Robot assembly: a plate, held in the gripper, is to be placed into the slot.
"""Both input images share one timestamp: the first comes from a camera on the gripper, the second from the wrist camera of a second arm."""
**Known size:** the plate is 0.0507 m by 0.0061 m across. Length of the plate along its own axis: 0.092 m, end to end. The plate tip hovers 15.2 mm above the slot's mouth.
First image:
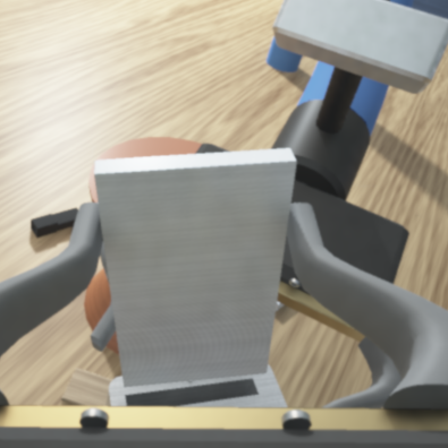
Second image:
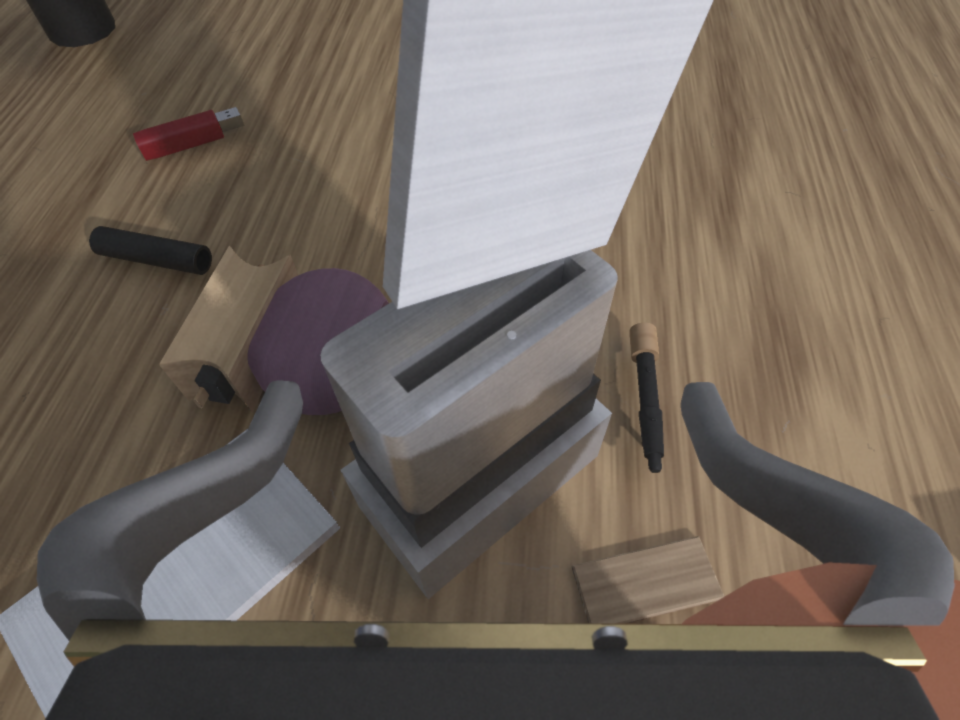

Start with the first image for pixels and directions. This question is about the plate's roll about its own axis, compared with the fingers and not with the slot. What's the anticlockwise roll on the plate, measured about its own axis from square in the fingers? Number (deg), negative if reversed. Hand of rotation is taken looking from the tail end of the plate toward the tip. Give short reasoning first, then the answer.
Across its tip, its midline runs from (124, 379) to (264, 366)
Square in the fingers, that would run from (124, 372) to (266, 373)
So it's rolled about 7° anticlockwise
Answer: 7
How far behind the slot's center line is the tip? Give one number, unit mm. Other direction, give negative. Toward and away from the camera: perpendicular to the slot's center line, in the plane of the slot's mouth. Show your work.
The first image: tip at (195, 372), slot at (193, 394)
The second image: tip at (503, 264), slot at (492, 317)
Let g be the gap along the axis, d the offset away from the first image's camera, and s the offset to the right in the first image
s ≈ -2.3 mm
In the first image it looks 6.9 mm out along the axis: 0.54 g + 0.84 d + 0.01 s = 6.9
In the second image it looks 10.8 mm out along the axis: 0.61 g - 0.78 d - 0.1 s = 10.8
Solving: g = 15.3 mm, d = -1.6 mm
Answer: -1.6
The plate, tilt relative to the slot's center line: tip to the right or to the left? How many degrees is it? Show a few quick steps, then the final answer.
Tip at (195, 372)
50 mm back along its center line: (195, 275)
If it were straight, that would be at (229, 278)
The difference has a component of 32.6 px to the left
At about 3.34 px/mm, that's 32.6 / 3.34 = 9.8 mm
Its tail end leans asin(9.8 / 50) = 11° that way, so its tip points to the right
Answer: right, 11°
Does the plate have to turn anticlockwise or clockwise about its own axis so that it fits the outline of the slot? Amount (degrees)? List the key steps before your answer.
Across its tip, its midline runs from (124, 379) to (264, 366)
Matched to the slot, that would run from (124, 389) to (261, 357)
So it's rolled about 9° clockwise
Answer: anticlockwise, 9°
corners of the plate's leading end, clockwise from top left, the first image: (123, 372), (262, 358), (266, 373), (124, 387)
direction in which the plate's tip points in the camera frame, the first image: [0.01, 0.81, 0.59]
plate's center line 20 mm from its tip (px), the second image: (526, 181)
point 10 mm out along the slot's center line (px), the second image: (492, 288)
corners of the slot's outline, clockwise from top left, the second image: (388, 371), (565, 253), (586, 270), (407, 393)
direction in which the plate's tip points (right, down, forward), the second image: [-0.18, 0.62, 0.77]
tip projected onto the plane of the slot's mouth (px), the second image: (502, 311)
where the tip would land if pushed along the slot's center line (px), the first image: (186, 395)
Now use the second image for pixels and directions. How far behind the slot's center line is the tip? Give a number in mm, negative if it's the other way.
1.9
